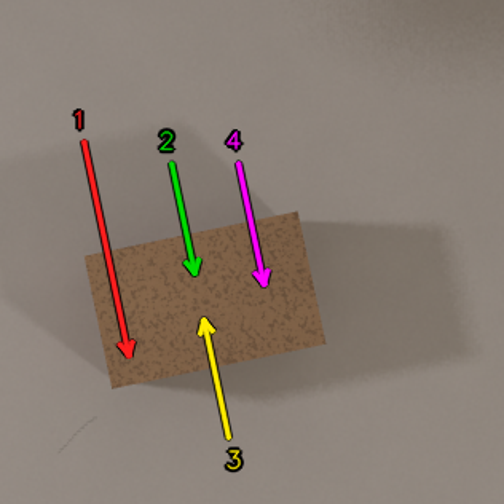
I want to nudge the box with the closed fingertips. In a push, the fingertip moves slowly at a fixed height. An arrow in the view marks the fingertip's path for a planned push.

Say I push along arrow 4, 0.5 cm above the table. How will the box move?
It slides, and turns clockwise by about 35° (seen from above).

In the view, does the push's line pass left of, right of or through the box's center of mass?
Right of it

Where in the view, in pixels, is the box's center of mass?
[201, 300]
